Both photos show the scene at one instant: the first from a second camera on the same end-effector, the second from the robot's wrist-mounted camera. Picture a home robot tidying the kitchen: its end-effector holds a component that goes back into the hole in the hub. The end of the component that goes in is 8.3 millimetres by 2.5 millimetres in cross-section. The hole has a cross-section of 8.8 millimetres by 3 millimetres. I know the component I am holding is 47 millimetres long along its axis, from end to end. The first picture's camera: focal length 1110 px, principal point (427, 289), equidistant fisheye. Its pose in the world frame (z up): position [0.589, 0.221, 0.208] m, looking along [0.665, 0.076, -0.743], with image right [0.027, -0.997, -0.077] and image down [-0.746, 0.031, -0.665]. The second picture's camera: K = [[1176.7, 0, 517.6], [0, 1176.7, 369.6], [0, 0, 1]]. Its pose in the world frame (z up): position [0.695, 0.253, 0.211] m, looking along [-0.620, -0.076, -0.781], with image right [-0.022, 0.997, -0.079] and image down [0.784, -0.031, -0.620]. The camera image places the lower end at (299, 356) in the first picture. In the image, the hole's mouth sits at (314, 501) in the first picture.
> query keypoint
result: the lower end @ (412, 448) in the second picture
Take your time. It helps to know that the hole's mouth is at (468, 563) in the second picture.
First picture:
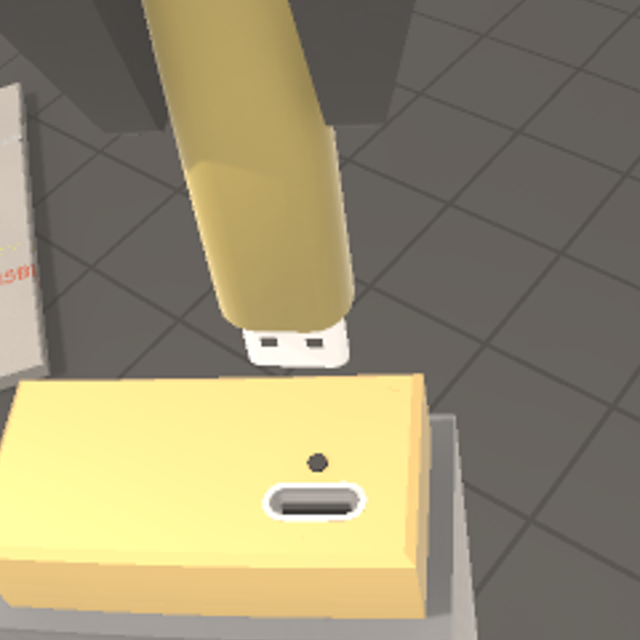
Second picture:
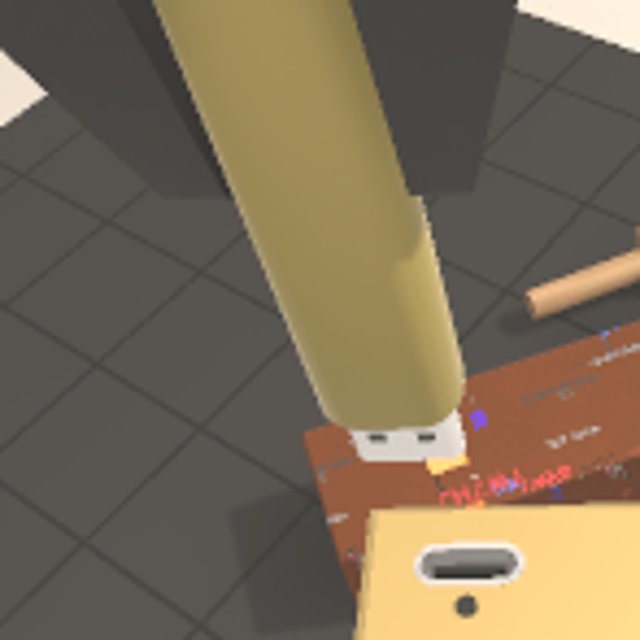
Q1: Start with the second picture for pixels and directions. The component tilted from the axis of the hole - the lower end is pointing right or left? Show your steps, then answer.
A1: Lower end at (412, 448)
30 mm back along its center line: (313, 145)
If it were straight, that would be at (332, 144)
The difference has a component of 19.2 px left
At about 17.98 px/mm, that's 19.2 / 17.98 = 1.1 mm
Its back end leans asin(1.1 / 30) = 2° that way, so its lower end points right
So: right

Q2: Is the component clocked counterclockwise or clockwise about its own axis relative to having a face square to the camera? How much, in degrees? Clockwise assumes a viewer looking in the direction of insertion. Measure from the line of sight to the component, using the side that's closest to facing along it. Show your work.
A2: Across its lower end, its midline runs from (359, 449) to (465, 447)
Square to the camera, that would run from (360, 465) to (463, 431)
So it's rolled about 21° clockwise
So: clockwise, 21°

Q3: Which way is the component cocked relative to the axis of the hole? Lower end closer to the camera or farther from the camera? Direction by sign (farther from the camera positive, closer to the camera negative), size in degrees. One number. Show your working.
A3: If it were straight, the component would be seen about 36° from end-on
It's seen about 37° from end-on
Its back end leans 37 - 36 = 1° farther from the camera, so its lower end points closer to the camera
So: -1
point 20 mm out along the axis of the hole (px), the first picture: (275, 375)
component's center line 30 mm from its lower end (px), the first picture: (240, 56)
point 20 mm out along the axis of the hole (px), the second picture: (439, 436)
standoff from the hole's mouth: 20.5 mm
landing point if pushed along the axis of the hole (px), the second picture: (446, 578)
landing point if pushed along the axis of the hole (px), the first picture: (335, 488)

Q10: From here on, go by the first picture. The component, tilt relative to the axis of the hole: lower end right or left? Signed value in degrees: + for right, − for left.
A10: -2

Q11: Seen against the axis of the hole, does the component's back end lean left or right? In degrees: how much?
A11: right, 2°
